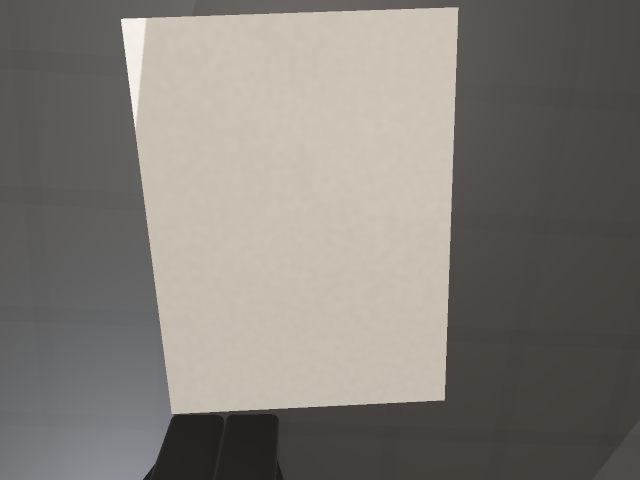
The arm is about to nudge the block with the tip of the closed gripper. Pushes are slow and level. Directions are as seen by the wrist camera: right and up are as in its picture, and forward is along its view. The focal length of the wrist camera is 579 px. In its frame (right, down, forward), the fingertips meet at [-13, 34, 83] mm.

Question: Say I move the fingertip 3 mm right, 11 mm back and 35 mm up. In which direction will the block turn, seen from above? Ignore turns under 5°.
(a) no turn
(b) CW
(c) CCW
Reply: b

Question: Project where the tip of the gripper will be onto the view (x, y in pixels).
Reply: [236, 228]

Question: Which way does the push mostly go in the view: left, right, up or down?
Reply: up

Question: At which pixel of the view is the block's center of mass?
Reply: [300, 195]
